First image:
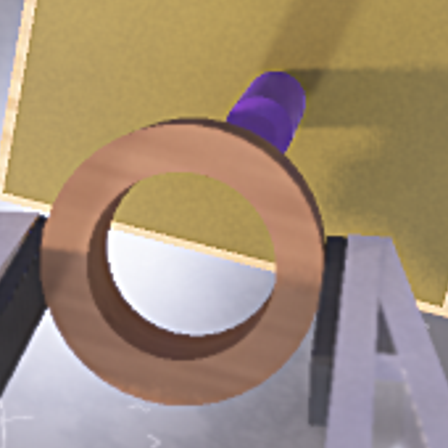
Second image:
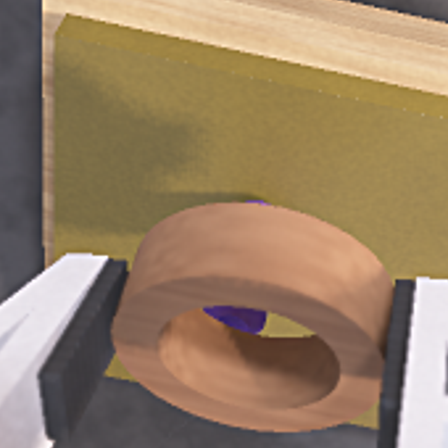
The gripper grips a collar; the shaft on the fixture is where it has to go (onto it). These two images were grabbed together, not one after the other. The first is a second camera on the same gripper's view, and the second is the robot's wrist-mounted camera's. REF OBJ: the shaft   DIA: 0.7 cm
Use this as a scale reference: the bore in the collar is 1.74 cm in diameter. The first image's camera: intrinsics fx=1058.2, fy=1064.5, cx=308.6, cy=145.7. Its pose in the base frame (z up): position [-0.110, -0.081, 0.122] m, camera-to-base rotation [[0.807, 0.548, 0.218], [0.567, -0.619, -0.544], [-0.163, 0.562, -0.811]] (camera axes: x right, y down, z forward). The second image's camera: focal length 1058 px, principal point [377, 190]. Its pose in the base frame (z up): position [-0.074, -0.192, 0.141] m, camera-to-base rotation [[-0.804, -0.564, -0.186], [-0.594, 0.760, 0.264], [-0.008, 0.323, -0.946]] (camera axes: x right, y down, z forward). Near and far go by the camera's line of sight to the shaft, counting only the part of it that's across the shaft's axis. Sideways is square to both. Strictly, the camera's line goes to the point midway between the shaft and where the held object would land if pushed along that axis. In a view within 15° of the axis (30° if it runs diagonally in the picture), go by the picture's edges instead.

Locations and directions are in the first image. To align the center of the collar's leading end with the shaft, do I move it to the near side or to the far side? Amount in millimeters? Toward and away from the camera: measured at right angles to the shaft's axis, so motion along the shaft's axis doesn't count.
12.2 mm to the near side

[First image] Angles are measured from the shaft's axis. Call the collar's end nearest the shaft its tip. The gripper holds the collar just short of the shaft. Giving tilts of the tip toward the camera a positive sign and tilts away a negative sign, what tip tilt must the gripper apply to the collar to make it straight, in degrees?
+8°

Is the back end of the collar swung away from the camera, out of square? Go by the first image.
No
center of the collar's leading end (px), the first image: [195, 248]
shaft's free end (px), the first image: [256, 134]
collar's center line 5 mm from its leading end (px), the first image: [187, 259]
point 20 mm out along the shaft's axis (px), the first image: [224, 188]
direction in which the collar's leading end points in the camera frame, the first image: [0.04, -0.10, 0.99]
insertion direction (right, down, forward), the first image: [0.08, -0.23, 0.97]
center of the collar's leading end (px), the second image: [266, 287]
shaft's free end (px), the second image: [231, 327]
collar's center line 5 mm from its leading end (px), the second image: [256, 329]
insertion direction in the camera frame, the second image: [0.09, -0.64, 0.76]
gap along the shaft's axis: 4.3 mm
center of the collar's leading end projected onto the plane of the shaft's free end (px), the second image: [273, 257]
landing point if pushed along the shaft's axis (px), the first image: [202, 235]

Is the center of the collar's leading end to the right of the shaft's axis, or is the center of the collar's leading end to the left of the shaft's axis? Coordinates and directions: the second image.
right

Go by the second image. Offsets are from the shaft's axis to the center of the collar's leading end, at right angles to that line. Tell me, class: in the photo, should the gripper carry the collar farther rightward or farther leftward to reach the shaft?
It should carry it farther leftward.
